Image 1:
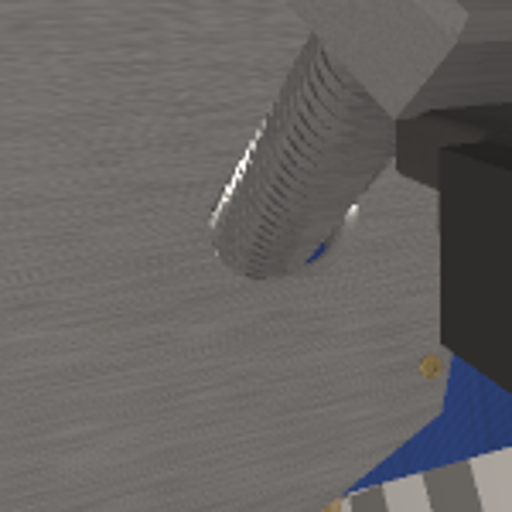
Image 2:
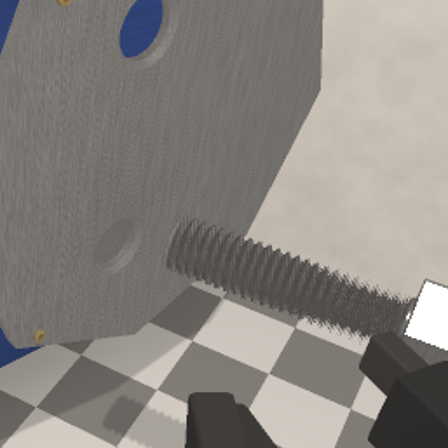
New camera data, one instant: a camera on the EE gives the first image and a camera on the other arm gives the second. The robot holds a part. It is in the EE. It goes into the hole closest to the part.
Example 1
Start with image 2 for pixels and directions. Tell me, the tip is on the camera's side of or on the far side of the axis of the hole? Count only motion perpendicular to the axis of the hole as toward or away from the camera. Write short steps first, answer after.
Image 2: tip at (174, 241), hole at (118, 246)
Image 1: tip at (261, 229), hole at (303, 215)
Let g be the gap along the axis, d the offset away from image 2's camera, and s the offset downward in image 2
s ≈ -12.9 mm
In image 2 it looks 14.2 mm out along the axis: 0.83 g + 0.55 d + 0.01 s = 14.2
In image 1 it looks 2.4 mm across the axis (down is positive): -0.8 d + 0.6 s = 2.4
Solving: g = 25.7 mm, d = -12.7 mm
Final answer: camera's side
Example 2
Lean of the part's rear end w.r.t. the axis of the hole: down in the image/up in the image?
up
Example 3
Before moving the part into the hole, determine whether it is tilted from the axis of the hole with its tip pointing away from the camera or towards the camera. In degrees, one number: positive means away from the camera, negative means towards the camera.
-15
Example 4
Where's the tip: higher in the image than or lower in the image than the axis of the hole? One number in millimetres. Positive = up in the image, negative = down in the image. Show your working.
Tip at (174, 241), hole at (118, 246)
Gap along the axis ≈ 25.6 mm
Pushed straight in, it lands at (123, 205)
Its miss has a component of 36.2 px up in the image
Scale that way ≈ 2.8 px/mm
Offset = 36.2 / 2.8 = 12.9 mm
Final answer: 12.9
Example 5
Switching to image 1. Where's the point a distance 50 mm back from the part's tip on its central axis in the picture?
(351, 102)
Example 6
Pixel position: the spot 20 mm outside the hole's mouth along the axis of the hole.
(340, 214)
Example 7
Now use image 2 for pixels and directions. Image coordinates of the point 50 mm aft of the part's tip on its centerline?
(318, 295)
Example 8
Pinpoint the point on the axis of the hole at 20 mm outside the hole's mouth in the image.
(156, 274)
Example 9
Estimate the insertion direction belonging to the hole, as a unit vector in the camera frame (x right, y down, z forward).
[-0.65, -0.53, 0.54]
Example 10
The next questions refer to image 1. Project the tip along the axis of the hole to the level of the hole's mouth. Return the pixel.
(221, 229)
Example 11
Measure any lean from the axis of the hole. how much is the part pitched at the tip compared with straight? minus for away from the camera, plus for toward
-3°
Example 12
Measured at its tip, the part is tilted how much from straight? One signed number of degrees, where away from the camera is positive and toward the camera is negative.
+3°
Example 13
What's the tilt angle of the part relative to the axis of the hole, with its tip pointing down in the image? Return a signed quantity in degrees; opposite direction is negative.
21
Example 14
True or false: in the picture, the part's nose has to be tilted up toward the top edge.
True
